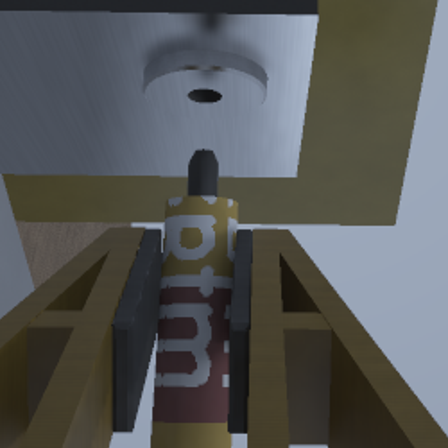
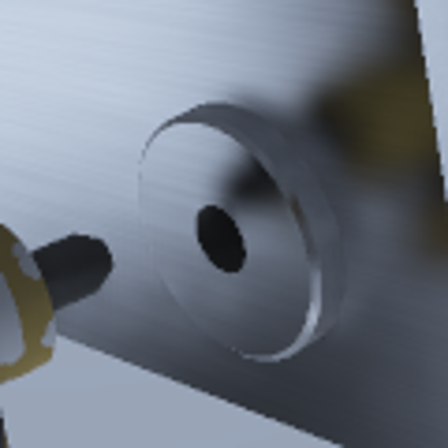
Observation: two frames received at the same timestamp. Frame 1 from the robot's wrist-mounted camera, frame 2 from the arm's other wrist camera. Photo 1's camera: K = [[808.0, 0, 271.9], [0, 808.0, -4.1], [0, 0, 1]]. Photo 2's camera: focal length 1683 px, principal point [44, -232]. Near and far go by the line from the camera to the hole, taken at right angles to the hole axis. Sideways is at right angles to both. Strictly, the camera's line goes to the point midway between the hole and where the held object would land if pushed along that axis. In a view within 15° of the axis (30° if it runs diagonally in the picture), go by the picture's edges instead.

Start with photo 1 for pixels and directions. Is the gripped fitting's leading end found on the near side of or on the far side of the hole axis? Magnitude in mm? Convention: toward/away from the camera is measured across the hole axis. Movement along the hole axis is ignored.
far side, 4.9 mm
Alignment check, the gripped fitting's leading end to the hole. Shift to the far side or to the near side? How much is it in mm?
near side, 4.9 mm
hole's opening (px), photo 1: [204, 96]
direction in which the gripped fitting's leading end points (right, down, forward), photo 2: [0.83, -0.20, 0.52]
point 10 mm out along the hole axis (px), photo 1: [200, 174]
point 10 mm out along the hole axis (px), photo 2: [96, 304]
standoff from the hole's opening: 5.3 mm
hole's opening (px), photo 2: [220, 239]
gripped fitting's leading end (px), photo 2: [102, 255]
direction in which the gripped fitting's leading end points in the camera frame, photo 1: [0.01, -0.90, 0.43]
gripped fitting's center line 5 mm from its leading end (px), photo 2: [33, 285]
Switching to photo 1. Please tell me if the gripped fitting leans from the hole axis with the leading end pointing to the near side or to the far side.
near side
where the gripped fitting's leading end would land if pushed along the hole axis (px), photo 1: [206, 112]
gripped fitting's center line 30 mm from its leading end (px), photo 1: [192, 421]
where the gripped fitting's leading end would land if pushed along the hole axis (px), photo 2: [165, 223]
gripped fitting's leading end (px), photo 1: [204, 151]
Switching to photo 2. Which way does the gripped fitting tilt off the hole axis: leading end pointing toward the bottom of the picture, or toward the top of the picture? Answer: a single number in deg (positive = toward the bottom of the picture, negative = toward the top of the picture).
2.9
